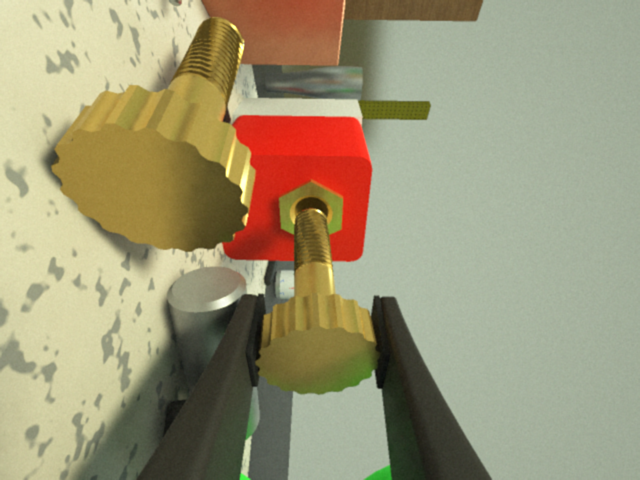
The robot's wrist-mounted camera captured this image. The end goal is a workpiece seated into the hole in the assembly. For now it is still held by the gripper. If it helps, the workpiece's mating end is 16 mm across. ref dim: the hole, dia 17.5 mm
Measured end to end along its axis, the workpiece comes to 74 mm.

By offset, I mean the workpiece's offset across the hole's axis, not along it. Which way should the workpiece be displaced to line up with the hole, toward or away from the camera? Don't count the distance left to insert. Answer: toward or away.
away
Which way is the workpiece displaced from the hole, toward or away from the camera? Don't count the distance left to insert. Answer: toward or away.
toward
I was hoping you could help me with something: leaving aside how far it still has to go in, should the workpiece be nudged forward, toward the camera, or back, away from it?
back
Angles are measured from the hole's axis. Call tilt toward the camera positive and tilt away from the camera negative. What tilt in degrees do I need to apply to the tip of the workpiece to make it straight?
-3°
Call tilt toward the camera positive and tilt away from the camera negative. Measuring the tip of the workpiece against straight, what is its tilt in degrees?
+3°
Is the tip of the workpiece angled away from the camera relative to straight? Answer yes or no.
no
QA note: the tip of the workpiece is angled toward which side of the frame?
Left
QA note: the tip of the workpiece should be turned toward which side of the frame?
Right
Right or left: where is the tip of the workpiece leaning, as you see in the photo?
left
